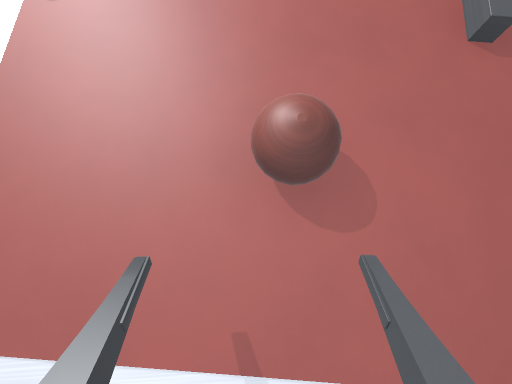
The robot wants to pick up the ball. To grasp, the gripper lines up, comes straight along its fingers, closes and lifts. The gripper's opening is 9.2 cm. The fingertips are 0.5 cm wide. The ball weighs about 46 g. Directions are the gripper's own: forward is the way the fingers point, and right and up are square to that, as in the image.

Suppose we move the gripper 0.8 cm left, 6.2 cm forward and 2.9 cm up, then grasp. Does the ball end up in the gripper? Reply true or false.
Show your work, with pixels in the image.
Open fingertips: [159, 140] and [321, 139]
Their height above the table: 3.4 cm
Way in: a finger hits the ball at [327, 154].
Answer: false

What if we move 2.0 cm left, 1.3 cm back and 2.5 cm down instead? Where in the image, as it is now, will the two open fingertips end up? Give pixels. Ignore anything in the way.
[110, 318] and [312, 316]

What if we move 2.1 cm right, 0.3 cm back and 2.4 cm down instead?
[202, 299] and [393, 297]
